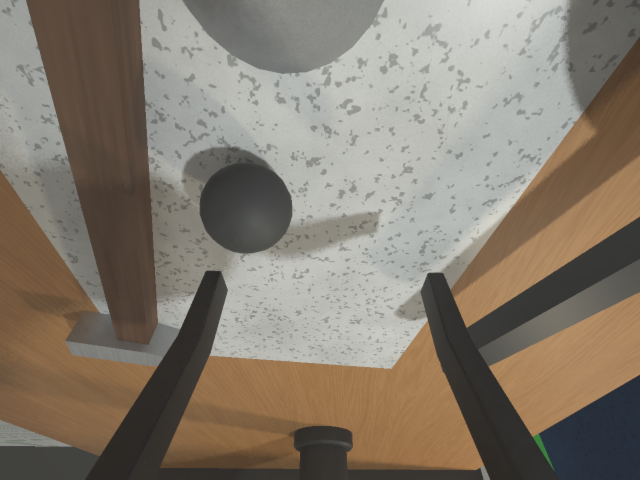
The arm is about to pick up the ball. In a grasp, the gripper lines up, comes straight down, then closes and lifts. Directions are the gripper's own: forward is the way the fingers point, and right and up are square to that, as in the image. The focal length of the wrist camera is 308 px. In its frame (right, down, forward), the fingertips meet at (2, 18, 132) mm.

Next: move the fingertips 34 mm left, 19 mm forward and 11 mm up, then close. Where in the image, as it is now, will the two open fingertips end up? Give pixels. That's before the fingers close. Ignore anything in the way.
(154, 230) and (344, 231)

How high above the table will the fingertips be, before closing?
24 mm

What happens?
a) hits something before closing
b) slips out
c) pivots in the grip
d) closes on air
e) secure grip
e

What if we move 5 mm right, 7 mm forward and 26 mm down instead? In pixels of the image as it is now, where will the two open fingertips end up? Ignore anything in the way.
(249, 301) and (418, 303)

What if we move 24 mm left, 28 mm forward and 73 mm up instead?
(120, 75) and (382, 75)

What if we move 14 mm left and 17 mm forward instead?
(202, 252) and (384, 253)

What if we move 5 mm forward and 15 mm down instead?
(234, 292) and (413, 294)
